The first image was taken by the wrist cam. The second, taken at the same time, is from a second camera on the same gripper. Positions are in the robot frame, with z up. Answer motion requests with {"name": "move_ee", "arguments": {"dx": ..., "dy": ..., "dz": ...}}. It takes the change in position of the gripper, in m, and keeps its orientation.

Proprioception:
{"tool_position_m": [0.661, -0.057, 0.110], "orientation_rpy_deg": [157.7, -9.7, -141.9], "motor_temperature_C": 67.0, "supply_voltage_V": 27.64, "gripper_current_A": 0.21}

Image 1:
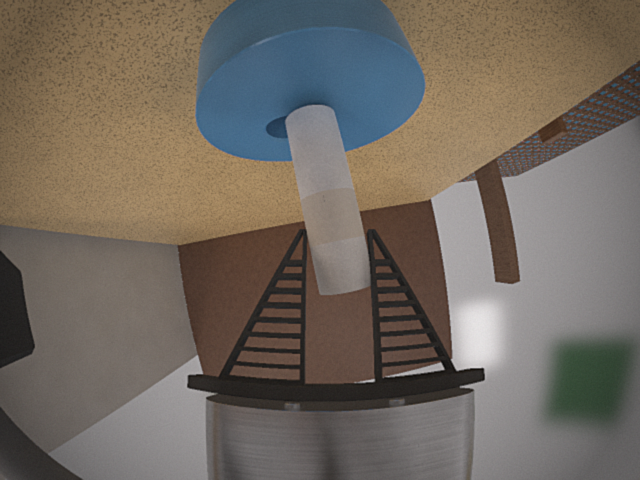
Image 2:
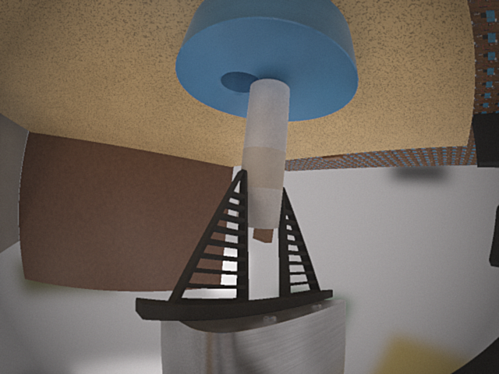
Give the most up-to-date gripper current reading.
0.21 A
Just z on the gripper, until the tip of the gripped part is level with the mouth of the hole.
{"name": "move_ee", "arguments": {"dx": 0.000, "dy": 0.000, "dz": -0.005}}
